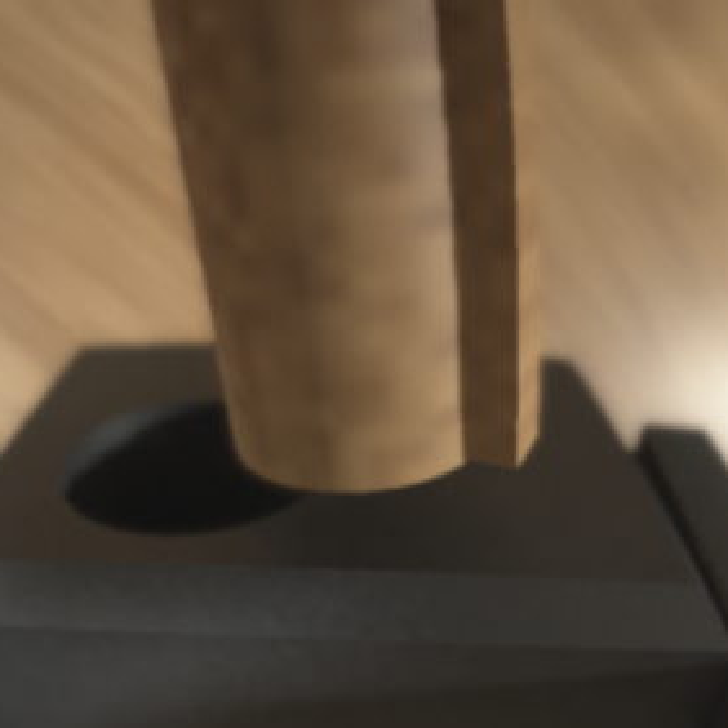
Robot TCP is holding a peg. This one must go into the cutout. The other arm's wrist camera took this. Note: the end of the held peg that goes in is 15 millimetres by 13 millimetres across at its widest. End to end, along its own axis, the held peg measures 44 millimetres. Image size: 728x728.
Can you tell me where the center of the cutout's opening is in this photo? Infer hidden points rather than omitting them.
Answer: [190, 457]
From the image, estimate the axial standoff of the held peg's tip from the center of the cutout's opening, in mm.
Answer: 3
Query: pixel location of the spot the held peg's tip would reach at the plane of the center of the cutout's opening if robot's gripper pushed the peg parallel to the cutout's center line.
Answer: [360, 475]
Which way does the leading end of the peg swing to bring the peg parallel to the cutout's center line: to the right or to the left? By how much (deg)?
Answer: 8° left
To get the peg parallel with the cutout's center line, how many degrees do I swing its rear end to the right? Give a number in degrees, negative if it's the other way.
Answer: +8
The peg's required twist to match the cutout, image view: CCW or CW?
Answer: CCW
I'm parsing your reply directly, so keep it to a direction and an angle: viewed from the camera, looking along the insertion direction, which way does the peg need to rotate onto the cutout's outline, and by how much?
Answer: counterclockwise 27°
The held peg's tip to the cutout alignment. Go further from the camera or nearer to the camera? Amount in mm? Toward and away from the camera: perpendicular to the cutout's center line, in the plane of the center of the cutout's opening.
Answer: 2 mm further
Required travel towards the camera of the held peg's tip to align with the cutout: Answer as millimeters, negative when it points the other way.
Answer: -2
